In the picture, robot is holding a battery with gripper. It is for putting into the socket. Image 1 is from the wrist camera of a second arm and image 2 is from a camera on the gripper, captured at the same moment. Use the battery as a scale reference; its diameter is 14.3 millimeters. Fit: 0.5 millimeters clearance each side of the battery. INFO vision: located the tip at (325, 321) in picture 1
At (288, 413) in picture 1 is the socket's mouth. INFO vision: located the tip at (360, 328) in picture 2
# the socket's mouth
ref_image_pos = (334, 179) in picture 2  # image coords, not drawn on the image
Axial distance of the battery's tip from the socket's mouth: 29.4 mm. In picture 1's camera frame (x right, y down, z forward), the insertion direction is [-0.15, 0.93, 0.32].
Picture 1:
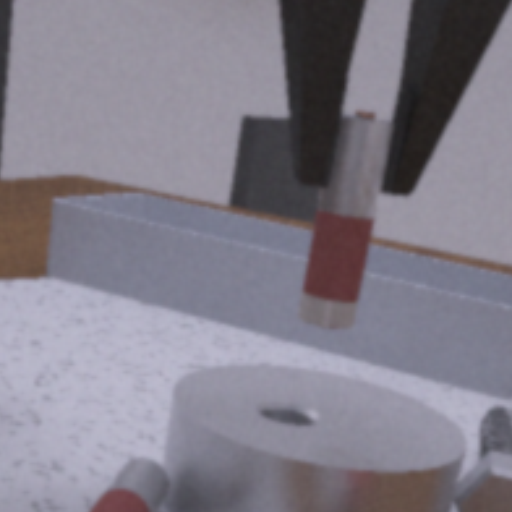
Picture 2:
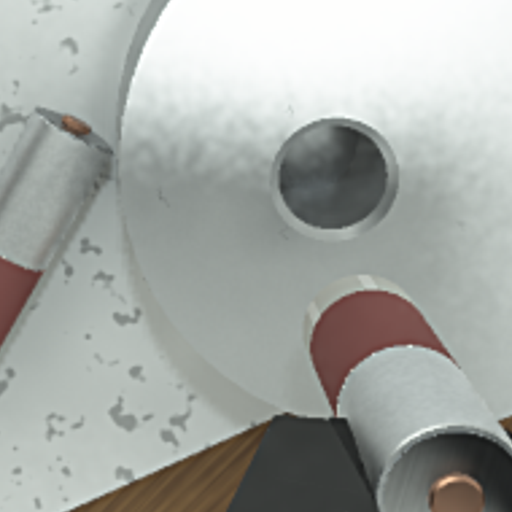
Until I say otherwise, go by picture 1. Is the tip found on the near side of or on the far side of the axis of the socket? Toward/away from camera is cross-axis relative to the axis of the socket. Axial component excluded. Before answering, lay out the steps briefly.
Picture 1: tip at (325, 321), socket at (288, 413)
Picture 2: tip at (360, 328), socket at (334, 179)
Let g be the gap along the axis, d the offset away from picture 1's camera, and s the offset to the right in picture 1
s ≈ 5.0 mm
In picture 1 it looks 24.3 mm out along the axis: 0.95 g + 0.31 d = 24.3
In picture 2 it looks -8.2 mm across the axis (right is positive): 0.9 d + 0.44 s = -8.2
Solving: g = 29.3 mm, d = -11.6 mm
Answer: Near side
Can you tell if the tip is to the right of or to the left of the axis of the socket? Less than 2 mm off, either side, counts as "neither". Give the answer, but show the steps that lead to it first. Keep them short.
Tip at (325, 321), socket at (288, 413)
Gap along the axis ≈ 29.4 mm
Pushed straight in, it lands at (304, 430)
Its miss has a component of 18.7 px right
Scale that way ≈ 3.75 px/mm
Offset = 18.7 / 3.75 = 5.0 mm
Answer: Right
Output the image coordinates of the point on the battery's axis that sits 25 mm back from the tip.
(344, 223)
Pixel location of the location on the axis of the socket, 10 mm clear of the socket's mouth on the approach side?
(294, 378)
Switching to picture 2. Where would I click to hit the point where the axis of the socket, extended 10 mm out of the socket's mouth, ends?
(345, 195)
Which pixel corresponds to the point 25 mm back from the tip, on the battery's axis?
(400, 400)
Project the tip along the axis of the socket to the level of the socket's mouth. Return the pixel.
(324, 264)
